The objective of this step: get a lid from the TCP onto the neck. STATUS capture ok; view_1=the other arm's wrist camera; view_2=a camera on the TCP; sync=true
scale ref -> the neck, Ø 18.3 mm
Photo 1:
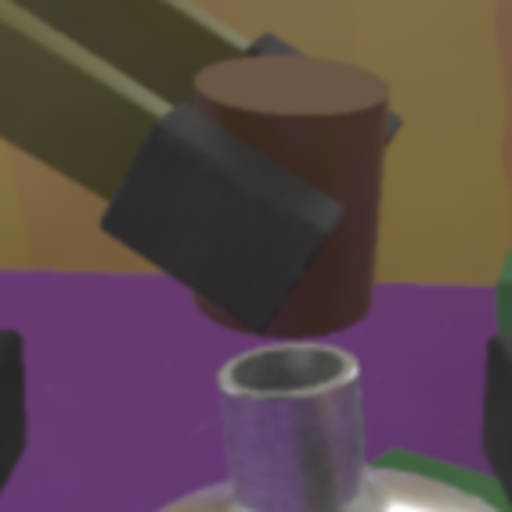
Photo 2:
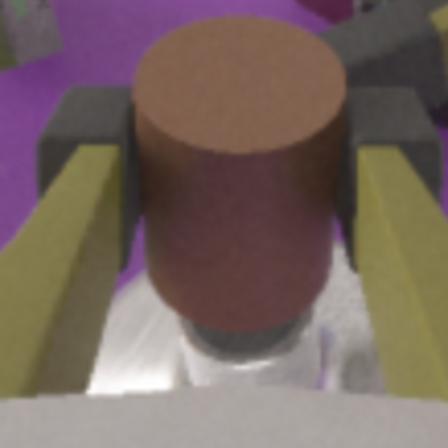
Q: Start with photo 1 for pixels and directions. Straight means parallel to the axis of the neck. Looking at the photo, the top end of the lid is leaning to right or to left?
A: right
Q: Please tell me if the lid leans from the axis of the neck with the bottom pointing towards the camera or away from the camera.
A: away
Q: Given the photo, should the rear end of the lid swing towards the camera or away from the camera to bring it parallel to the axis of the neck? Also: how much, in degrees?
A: away, 8.3 degrees
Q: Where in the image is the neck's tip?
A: [287, 368]
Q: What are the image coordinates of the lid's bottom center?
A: [282, 296]
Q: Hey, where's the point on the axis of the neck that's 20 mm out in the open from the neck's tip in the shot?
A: [272, 222]
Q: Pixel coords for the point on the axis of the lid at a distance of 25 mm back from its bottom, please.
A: [291, 111]
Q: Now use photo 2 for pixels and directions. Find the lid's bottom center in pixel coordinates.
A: [238, 257]
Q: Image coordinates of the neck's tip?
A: [244, 301]
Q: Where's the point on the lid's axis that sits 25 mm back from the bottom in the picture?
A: [239, 104]
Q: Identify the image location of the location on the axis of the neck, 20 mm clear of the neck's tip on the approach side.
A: [229, 214]
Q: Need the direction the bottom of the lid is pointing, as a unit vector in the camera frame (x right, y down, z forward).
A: [0.00, 0.78, 0.63]
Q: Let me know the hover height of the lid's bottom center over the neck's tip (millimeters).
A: 10.1 mm
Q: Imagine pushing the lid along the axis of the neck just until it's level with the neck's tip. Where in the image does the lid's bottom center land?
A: [245, 299]
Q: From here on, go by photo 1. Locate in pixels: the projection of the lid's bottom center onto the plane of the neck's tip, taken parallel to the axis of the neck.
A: [289, 369]
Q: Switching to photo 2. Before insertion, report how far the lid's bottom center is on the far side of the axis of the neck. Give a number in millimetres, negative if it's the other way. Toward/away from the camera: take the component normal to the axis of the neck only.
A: 0.3
